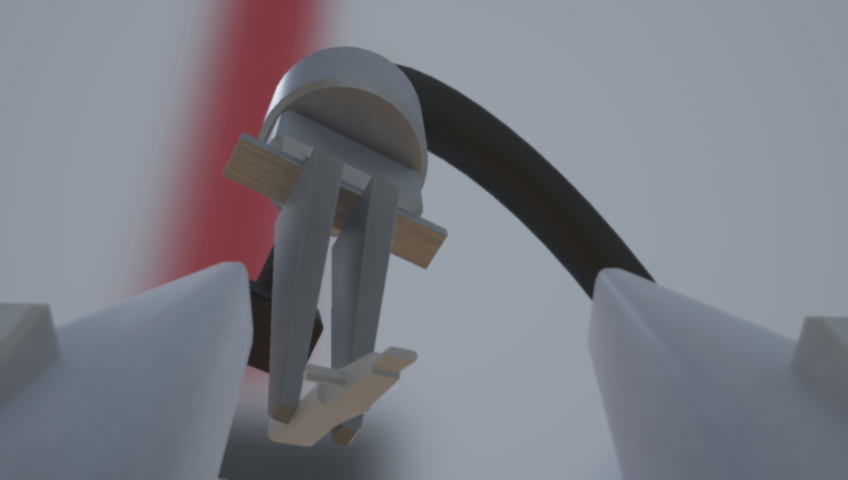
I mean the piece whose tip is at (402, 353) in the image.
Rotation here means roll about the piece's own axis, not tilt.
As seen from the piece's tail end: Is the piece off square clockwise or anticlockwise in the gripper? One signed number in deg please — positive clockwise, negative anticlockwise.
11.4
